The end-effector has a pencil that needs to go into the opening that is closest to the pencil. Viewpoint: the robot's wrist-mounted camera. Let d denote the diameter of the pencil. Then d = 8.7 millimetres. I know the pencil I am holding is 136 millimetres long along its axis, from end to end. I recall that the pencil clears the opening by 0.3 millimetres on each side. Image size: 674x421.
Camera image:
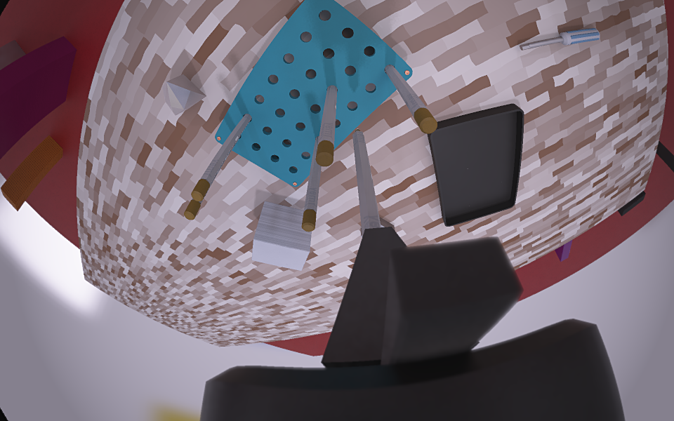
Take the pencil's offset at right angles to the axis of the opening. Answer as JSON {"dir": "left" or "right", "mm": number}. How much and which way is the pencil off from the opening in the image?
{"dir": "right", "mm": 2.0}

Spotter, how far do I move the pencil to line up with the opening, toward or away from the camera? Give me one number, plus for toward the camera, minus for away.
+3.3 mm

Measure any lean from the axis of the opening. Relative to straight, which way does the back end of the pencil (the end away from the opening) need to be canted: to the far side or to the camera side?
Far side

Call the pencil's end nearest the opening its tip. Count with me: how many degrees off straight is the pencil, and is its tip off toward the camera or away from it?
4 degrees, away from the camera.
